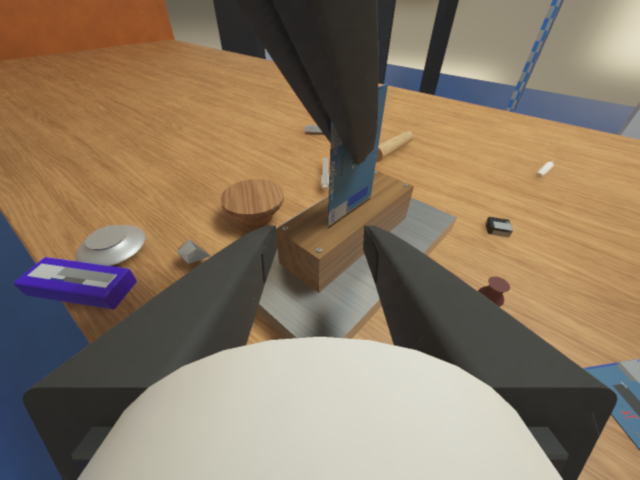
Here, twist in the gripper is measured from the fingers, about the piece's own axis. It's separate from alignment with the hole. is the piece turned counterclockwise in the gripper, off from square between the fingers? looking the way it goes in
yes
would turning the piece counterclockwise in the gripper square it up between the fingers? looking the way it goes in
no
